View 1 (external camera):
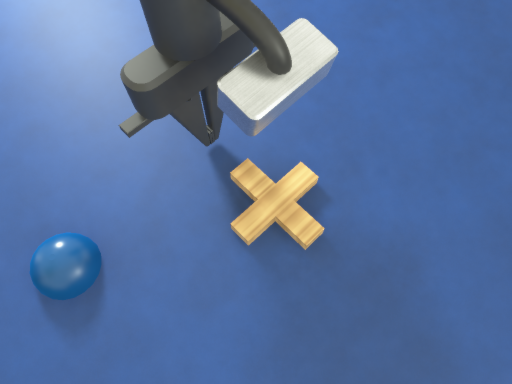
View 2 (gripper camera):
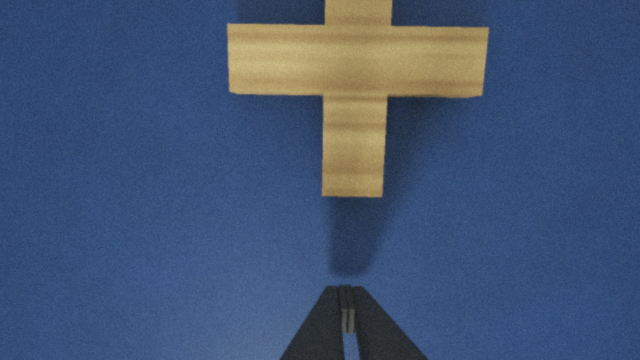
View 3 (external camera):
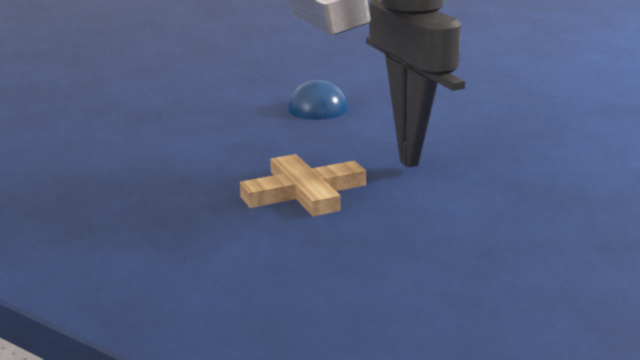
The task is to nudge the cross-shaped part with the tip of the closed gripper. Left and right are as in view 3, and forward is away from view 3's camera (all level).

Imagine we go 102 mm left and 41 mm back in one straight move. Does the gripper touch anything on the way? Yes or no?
Yes
